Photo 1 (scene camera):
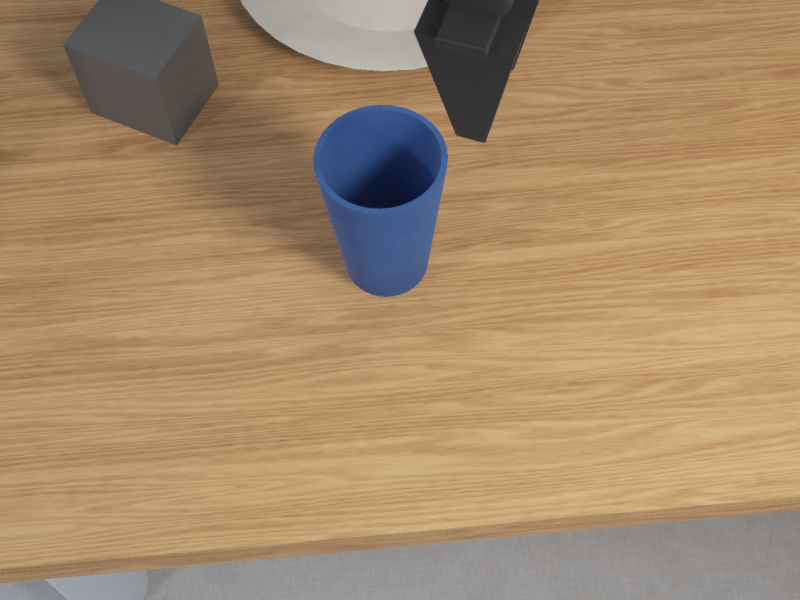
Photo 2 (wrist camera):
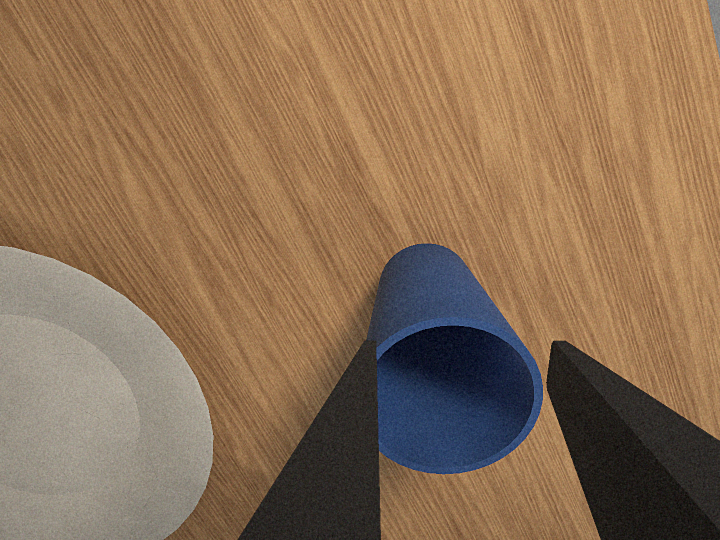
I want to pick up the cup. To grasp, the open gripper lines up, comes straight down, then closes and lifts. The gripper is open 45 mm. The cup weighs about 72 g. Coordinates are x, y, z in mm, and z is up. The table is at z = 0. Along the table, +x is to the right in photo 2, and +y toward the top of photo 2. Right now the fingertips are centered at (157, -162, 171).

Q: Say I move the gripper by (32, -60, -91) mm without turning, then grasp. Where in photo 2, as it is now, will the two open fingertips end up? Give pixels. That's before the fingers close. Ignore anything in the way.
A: (444, 369) and (545, 370)

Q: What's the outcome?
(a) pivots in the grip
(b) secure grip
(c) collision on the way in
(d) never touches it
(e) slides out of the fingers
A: b

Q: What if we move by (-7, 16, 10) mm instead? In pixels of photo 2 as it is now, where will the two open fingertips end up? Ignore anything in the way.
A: (348, 325) and (540, 325)

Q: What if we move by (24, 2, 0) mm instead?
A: (468, 356) and (642, 356)

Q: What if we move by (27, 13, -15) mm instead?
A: (473, 294) and (637, 294)

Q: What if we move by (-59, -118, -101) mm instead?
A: (254, 456) and (343, 456)
